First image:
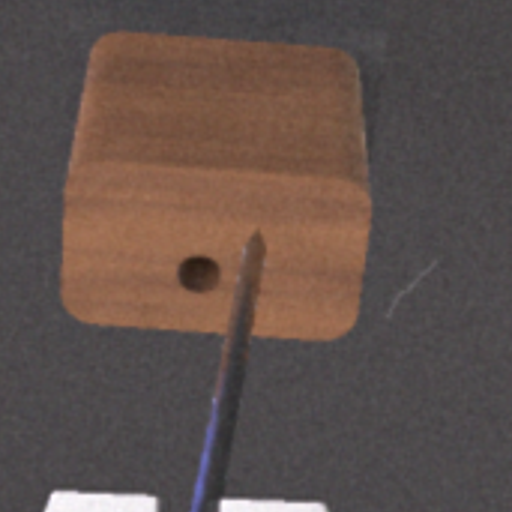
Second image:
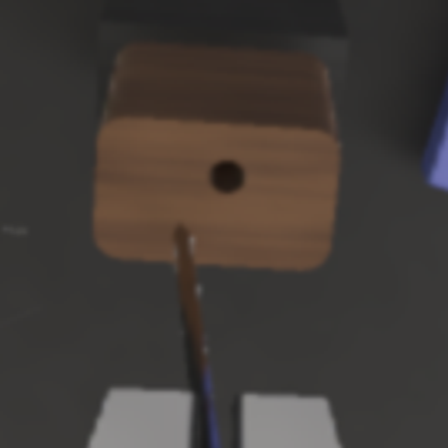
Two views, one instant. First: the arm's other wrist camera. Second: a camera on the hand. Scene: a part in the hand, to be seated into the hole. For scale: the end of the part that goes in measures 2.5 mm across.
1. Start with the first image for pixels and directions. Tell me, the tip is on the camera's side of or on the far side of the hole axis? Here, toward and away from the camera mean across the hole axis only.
Camera's side
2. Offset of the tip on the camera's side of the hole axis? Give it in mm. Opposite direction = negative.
7
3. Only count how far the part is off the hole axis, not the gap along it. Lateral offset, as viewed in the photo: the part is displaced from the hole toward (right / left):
Right
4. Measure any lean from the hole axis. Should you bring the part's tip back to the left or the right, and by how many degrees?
The left, 6°
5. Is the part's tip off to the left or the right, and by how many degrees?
The right, 6°
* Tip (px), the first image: [258, 230]
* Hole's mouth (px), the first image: [199, 274]
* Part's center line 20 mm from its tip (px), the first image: [237, 343]
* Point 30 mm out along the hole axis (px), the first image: [187, 458]
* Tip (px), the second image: [180, 223]
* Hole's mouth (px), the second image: [227, 176]
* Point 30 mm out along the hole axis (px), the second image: [225, 288]
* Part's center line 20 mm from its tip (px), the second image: [189, 298]
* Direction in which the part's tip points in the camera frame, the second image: [-0.09, -0.37, 0.93]
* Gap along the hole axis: 1 mm
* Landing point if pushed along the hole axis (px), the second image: [180, 220]
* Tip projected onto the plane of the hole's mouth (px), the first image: [258, 224]
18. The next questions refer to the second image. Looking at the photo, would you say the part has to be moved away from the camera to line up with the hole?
No
